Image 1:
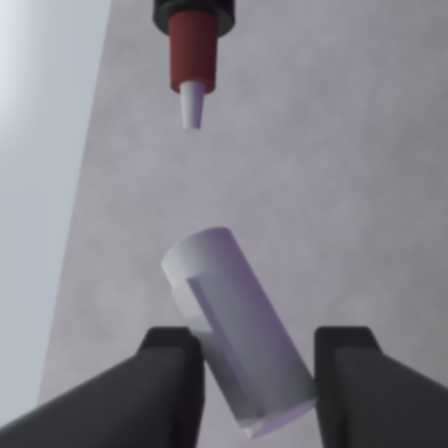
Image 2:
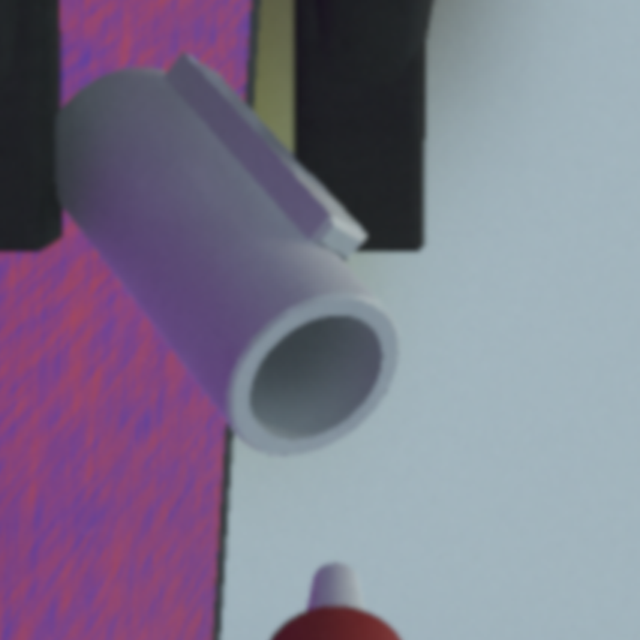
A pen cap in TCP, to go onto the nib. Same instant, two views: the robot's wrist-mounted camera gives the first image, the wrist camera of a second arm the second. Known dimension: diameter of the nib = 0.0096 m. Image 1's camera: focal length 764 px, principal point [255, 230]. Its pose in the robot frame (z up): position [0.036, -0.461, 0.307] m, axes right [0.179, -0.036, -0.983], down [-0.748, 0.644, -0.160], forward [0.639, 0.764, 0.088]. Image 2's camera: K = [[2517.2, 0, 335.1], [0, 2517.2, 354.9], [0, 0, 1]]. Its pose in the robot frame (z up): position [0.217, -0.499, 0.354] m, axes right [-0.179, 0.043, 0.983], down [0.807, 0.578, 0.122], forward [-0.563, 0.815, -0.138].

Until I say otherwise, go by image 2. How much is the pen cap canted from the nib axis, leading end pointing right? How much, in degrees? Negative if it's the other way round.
+27.6
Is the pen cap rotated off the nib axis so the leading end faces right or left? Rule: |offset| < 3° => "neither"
Right
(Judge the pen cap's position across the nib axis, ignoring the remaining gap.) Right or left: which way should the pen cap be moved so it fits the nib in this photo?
right
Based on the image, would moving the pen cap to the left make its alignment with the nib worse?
Yes
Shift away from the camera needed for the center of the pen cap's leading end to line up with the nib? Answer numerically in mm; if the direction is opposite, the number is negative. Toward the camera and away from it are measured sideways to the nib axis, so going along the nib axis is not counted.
+1.7
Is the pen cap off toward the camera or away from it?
toward
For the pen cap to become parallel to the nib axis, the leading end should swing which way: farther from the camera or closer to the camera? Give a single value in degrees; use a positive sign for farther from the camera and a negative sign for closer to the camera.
-9.0
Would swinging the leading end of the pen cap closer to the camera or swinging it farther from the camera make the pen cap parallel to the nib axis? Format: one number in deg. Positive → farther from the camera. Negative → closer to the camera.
-9.0
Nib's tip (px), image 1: [192, 130]
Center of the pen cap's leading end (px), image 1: [196, 248]
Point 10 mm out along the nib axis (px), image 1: [191, 181]
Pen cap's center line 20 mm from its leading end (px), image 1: [248, 345]
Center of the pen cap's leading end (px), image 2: [316, 378]
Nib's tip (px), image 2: [335, 581]
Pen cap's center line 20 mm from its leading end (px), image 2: [196, 232]
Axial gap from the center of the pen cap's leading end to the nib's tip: 23.0 mm
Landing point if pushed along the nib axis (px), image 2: [314, 559]
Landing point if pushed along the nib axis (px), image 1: [198, 127]
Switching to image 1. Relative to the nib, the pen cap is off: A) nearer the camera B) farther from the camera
A
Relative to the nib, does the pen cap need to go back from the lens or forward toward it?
Back from the lens, 1.8 mm.
